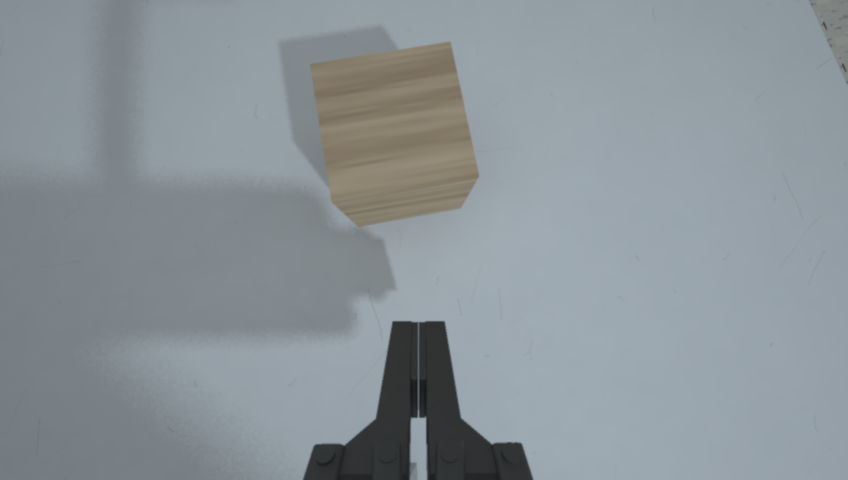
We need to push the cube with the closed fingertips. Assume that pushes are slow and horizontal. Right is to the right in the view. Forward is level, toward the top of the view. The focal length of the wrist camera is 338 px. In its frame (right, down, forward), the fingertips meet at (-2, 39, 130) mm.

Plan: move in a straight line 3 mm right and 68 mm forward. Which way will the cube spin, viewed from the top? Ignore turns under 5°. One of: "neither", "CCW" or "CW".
CCW
